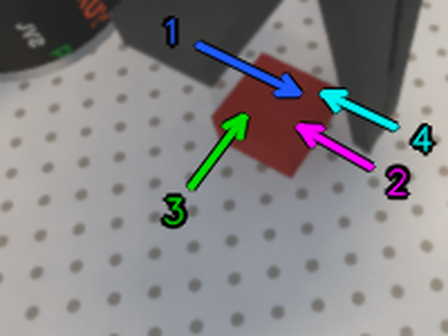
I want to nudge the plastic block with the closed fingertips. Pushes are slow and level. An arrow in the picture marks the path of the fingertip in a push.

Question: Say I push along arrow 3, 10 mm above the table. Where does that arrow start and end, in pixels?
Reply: From [191, 186] to [243, 117]

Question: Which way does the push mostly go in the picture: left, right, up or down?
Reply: up

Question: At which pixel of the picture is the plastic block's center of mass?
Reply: [276, 114]

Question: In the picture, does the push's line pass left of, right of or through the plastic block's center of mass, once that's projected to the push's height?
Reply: Left of it

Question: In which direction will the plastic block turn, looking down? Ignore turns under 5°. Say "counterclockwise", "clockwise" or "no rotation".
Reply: clockwise
